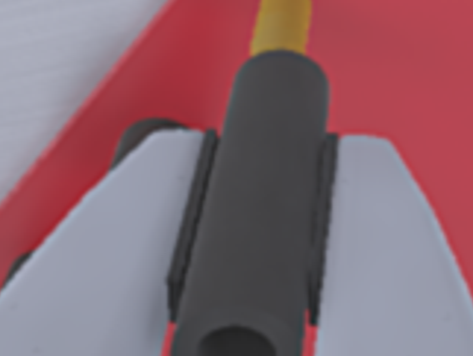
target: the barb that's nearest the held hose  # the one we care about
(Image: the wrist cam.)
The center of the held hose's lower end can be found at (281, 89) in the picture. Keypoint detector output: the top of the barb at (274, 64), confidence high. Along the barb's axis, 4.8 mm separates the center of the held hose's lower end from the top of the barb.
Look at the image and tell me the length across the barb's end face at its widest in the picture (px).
43 px

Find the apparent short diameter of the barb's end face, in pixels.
35 px

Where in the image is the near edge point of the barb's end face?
(278, 47)

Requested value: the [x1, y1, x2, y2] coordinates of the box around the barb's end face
[253, 46, 296, 82]

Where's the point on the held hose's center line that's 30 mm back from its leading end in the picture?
(250, 271)

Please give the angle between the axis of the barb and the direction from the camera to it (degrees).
35°

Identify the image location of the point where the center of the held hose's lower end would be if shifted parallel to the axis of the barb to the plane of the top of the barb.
(286, 65)

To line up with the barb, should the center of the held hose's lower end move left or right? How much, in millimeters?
Left, 1.3 mm

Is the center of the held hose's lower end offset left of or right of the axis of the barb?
Right

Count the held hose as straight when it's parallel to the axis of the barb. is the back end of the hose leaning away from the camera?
no
